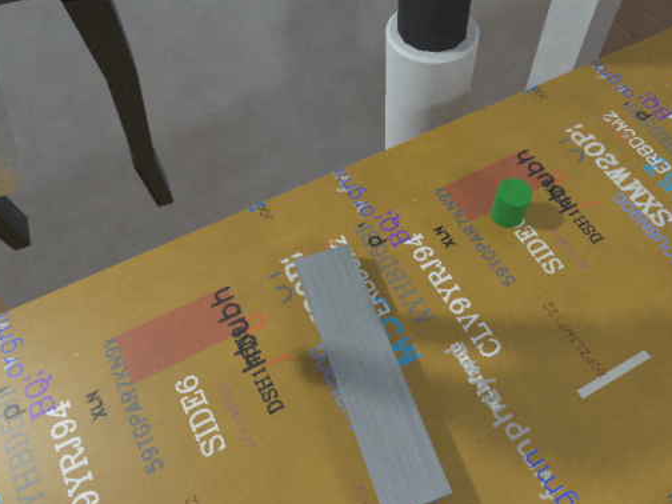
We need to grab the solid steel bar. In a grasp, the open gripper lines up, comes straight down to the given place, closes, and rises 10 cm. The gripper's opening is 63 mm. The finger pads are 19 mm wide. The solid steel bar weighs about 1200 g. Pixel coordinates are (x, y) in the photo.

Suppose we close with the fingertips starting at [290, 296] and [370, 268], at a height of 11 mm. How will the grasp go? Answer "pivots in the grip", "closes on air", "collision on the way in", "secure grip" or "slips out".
pivots in the grip
